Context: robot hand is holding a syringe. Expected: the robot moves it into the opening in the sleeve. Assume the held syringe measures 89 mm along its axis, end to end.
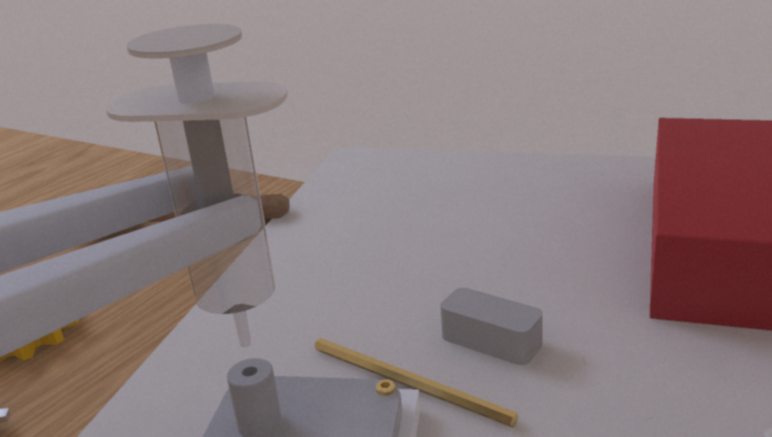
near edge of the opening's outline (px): (250, 376)
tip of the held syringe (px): (245, 344)
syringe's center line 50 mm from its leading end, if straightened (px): (214, 186)
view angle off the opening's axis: 54.1 deg

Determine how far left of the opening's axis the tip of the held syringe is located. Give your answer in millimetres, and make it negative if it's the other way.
0
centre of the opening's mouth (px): (249, 371)

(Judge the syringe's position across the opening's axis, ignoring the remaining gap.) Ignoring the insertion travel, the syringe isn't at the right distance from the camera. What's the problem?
It's too close to the camera.

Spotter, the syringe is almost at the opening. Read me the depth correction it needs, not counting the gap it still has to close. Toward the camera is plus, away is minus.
-2 mm
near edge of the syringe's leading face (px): (246, 347)
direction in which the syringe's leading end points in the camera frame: [0.08, 0.89, 0.44]
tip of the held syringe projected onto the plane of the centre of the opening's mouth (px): (252, 375)
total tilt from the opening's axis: 0.0 deg
